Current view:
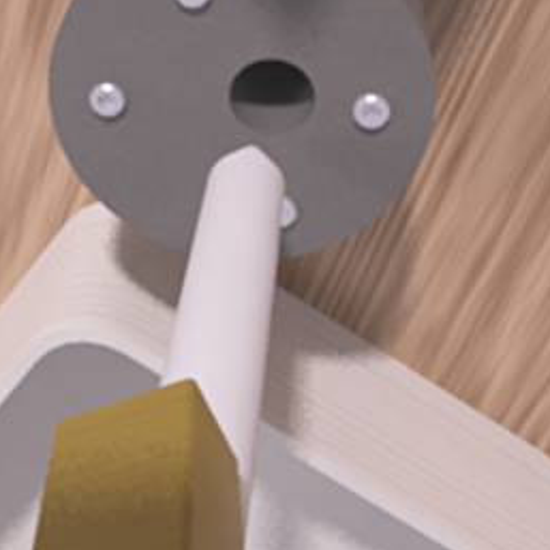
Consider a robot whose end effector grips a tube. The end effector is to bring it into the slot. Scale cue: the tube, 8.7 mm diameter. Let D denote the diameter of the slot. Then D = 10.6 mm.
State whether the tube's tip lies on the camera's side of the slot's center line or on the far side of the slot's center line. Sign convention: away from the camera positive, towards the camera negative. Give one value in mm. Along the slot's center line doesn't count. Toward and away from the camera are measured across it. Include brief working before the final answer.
Tip at [251, 154], slot at [271, 97]
Gap along the axis ≈ 6.7 mm
Pushed straight in, it lands at [254, 126]
Its miss has a component of 30.1 px away from the camera
Scale that way ≈ 7.06 px/mm
Offset = 30.1 / 7.06 = 4.3 mm
So: +4.3

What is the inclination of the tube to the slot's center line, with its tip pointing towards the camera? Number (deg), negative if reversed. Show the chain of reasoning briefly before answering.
If it were straight, the tube would be seen about 31° from end-on
It's seen about 28° from end-on
Its rear end leans 31 - 28 = 3° towards the camera, so its tip points away from the camera
So: -3

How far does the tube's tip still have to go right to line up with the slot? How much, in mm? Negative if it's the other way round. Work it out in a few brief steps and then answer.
Tip at [251, 154], slot at [271, 97]
Gap along the axis ≈ 6.7 mm
Pushed straight in, it lands at [254, 126]
Its miss has a component of 14.6 px left
Scale that way ≈ 8.12 px/mm
Offset = 14.6 / 8.12 = 1.8 mm
So: +1.8

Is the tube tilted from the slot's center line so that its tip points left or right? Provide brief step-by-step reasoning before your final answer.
Tip at [251, 154]
30 mm back along its center line: [226, 300]
If it were straight, that would be at [235, 316]
The difference has a component of 10.1 px left
At about 10.43 px/mm, that's 10.1 / 10.43 = 1.0 mm
Its rear end leans asin(1.0 / 30) = 2° that way, so its tip points right
So: right

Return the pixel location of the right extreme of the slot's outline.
[315, 101]

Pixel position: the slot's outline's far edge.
[268, 134]

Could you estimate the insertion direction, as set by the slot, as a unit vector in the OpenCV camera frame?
[0.12, -0.44, 0.89]

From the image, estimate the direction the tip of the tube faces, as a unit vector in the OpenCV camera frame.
[0.15, -0.38, 0.91]

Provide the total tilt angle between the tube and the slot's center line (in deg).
4
